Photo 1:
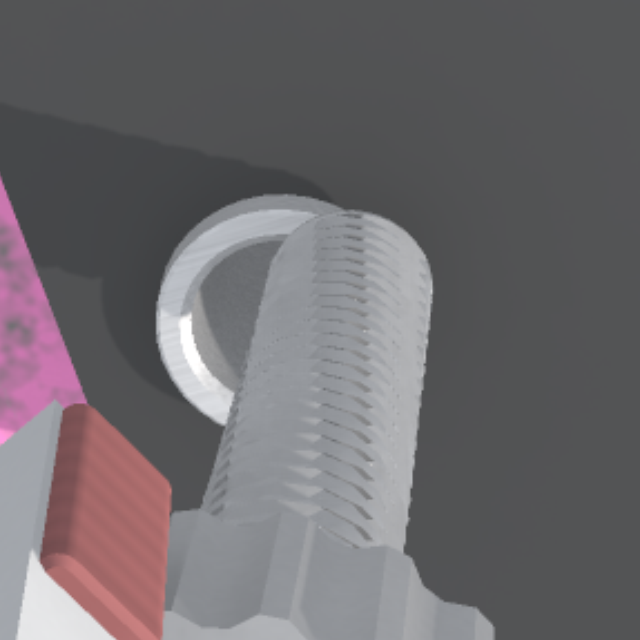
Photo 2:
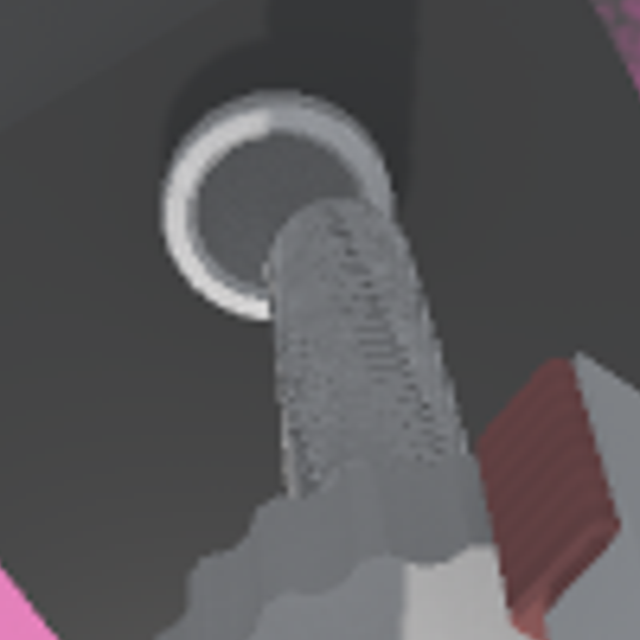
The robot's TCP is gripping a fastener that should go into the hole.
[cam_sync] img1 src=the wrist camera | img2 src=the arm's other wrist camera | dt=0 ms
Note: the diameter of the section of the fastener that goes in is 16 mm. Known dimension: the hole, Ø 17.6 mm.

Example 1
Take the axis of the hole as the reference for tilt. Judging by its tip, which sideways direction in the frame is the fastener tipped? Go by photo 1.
Right

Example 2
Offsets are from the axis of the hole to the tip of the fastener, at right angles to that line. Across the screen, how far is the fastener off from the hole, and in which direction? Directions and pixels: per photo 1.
6.4 mm to the right

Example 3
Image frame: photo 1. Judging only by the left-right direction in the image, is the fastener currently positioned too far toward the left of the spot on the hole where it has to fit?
No

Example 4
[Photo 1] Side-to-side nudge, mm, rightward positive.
-6.4 mm

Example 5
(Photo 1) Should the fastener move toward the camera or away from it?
away

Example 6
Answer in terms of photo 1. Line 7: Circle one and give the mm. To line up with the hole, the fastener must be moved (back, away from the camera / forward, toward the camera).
Back, away from the camera, 5.4 mm

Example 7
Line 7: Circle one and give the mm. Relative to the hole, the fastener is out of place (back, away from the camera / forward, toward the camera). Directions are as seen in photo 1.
Forward, toward the camera, 5.4 mm
